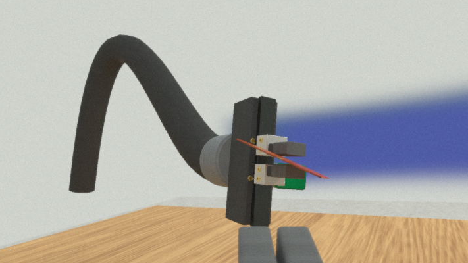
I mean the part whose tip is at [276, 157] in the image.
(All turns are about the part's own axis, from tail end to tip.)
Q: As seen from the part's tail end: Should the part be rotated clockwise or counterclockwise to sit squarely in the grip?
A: clockwise

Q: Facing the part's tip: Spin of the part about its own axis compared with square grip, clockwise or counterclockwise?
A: clockwise
